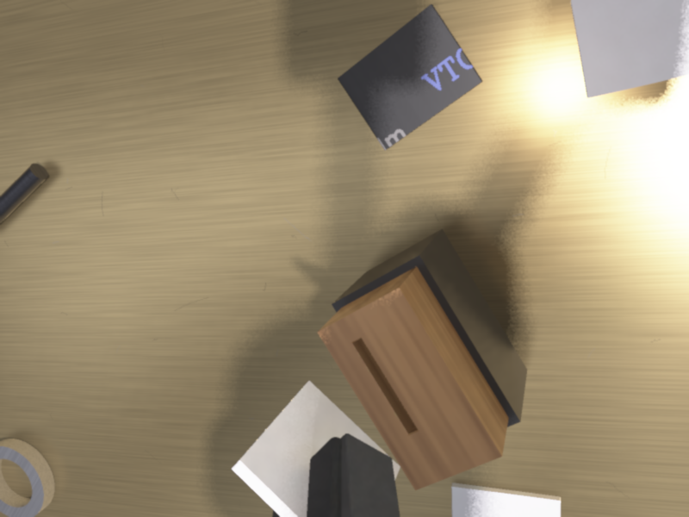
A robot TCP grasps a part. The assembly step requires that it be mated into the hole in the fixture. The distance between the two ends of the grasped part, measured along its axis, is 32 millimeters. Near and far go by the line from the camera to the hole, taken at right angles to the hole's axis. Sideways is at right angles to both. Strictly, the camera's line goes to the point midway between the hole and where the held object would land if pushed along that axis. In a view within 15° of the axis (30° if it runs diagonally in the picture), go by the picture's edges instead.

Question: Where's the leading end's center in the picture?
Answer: (351, 426)

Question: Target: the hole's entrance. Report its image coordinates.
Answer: (384, 386)

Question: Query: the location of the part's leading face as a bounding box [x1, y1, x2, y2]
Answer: [303, 380, 400, 472]

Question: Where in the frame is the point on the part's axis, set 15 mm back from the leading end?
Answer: (328, 464)

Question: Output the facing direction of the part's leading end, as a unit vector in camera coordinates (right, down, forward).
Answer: [0.27, -0.19, 0.94]

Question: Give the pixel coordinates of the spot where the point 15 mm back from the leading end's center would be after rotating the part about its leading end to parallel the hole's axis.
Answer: (325, 467)

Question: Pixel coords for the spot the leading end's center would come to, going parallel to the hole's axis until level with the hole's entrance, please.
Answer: (380, 380)

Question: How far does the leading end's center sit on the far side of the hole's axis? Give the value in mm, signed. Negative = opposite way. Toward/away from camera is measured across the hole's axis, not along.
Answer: -1

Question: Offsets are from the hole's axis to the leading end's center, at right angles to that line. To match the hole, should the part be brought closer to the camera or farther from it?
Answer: Farther

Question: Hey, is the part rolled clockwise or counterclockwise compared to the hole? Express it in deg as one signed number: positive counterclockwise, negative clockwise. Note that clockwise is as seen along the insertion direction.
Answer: 17

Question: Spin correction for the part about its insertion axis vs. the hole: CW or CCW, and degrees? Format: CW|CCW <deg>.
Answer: CW 17

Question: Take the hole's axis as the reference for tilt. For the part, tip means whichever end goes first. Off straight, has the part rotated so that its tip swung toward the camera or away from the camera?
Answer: Away from the camera

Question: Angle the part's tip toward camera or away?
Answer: toward

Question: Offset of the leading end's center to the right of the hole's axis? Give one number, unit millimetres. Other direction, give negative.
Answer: -2

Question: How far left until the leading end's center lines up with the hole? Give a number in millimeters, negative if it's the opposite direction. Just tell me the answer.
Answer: -2
